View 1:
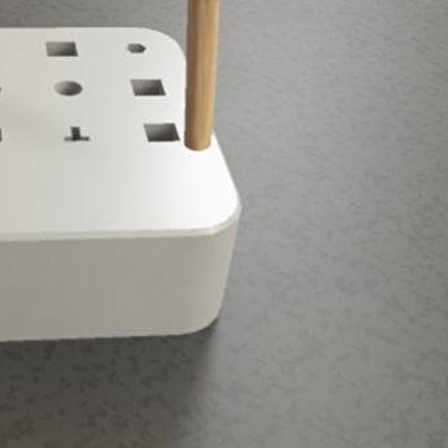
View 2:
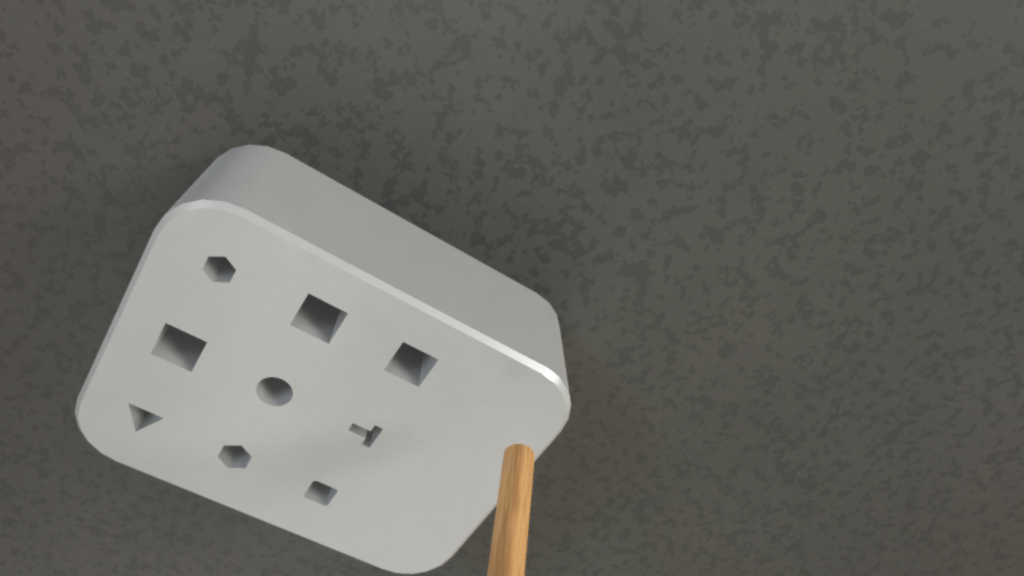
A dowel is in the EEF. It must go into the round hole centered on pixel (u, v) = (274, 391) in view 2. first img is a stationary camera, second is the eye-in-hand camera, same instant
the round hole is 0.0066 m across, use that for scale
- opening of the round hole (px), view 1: [68, 88]
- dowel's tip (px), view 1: [197, 145]
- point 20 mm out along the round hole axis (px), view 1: [72, 8]
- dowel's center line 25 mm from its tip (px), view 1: [202, 19]
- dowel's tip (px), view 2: [519, 453]
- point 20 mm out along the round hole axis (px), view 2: [242, 469]
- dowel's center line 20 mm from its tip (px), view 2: [508, 548]
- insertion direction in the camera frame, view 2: [-0.02, -0.50, 0.87]
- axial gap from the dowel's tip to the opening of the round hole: 11.9 mm
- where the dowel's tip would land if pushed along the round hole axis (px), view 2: [517, 409]
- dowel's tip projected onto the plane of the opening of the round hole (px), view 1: [189, 196]
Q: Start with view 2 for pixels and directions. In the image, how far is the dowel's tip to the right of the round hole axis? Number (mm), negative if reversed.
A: 43.8
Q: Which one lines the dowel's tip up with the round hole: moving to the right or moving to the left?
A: left
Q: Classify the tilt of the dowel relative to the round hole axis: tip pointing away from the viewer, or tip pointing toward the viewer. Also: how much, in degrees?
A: toward, 3°
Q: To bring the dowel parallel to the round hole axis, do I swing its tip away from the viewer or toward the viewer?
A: away
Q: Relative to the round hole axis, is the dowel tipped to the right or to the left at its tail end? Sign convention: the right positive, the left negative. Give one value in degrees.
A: -6
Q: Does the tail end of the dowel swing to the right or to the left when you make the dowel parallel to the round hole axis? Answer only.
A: right
